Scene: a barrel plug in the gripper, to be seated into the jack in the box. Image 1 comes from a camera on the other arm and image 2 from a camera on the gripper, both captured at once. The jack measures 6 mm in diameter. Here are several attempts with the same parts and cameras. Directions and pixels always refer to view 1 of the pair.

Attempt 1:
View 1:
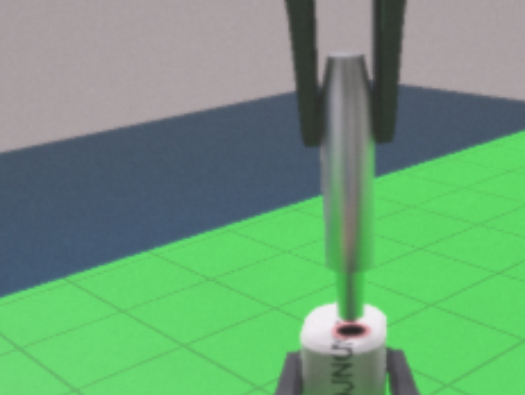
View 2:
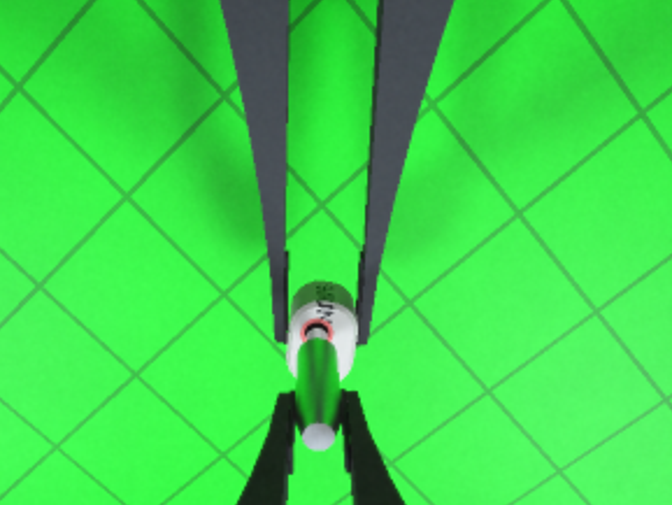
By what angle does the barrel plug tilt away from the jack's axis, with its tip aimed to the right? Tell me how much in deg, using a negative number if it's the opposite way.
0

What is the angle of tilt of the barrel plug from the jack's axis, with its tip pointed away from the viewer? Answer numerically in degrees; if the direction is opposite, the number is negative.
0

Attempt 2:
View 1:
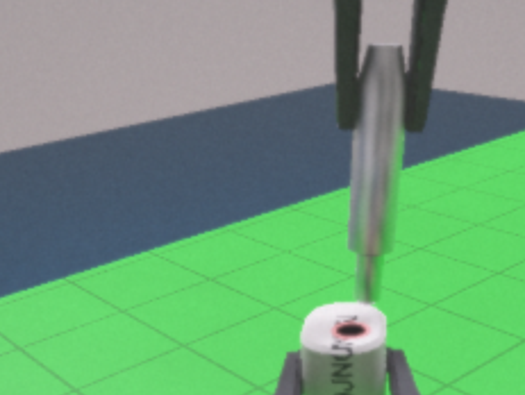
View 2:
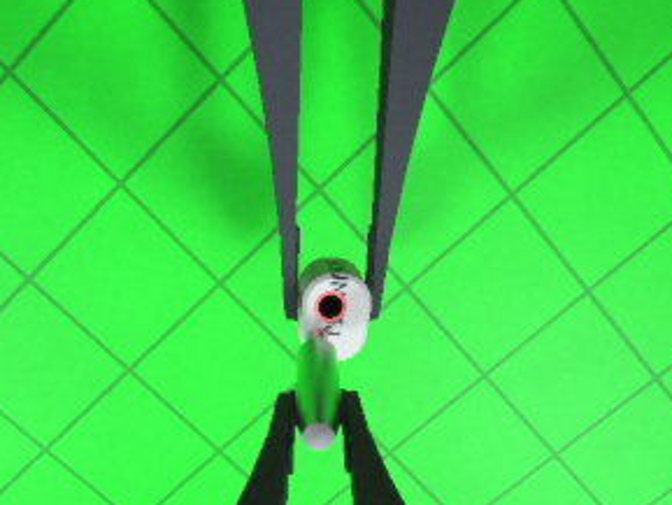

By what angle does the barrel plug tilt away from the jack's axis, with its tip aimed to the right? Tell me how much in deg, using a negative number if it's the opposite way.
-4

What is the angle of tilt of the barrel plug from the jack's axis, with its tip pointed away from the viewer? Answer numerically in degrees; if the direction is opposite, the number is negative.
-3

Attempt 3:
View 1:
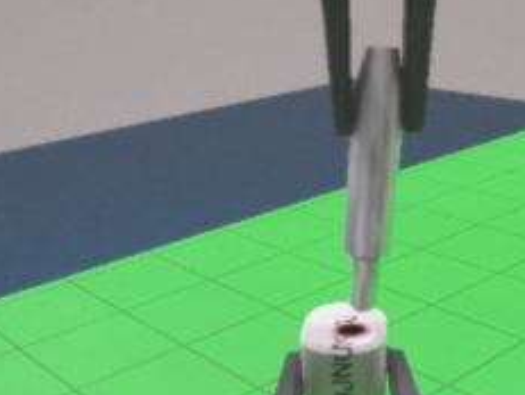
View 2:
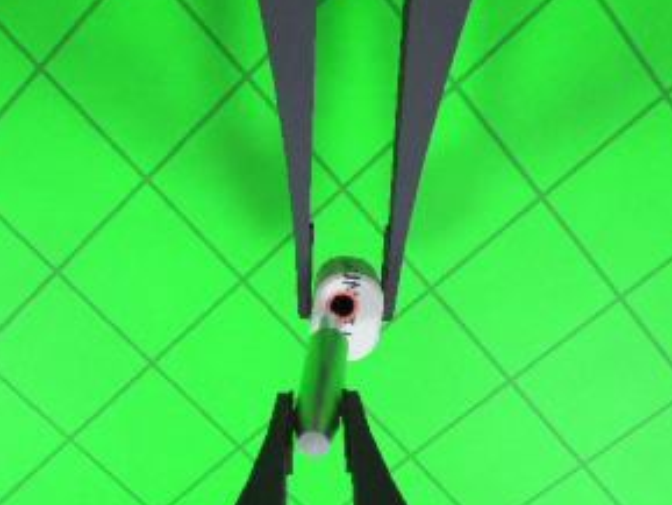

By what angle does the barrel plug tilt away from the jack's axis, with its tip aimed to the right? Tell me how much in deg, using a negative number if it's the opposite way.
-5

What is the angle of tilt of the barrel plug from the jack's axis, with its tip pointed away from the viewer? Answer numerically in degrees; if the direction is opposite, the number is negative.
-10

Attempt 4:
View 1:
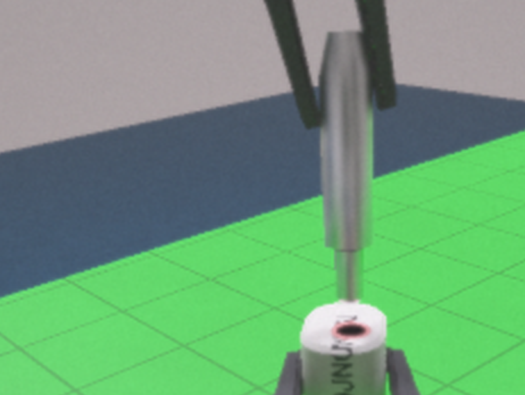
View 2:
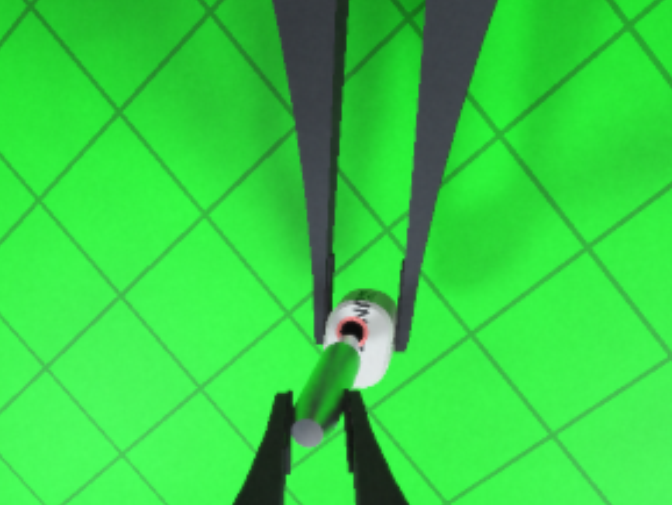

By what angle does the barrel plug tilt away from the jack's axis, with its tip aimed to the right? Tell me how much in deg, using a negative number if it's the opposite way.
0

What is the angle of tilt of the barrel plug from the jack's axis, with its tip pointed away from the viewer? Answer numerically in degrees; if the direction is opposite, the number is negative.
-6

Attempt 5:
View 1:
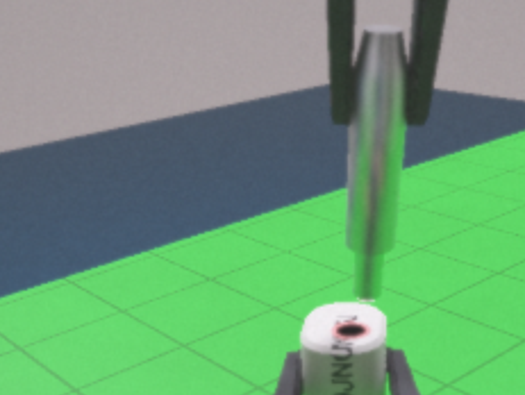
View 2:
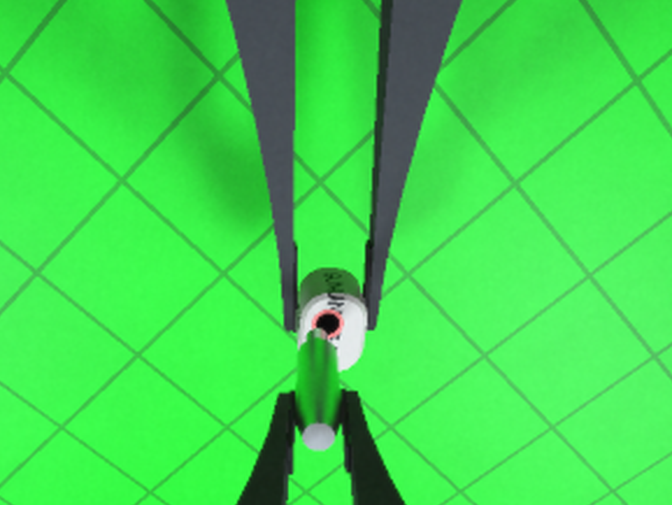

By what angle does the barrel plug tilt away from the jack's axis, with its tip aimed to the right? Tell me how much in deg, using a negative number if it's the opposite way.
-4

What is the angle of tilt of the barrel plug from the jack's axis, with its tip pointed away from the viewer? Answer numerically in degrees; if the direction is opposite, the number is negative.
6
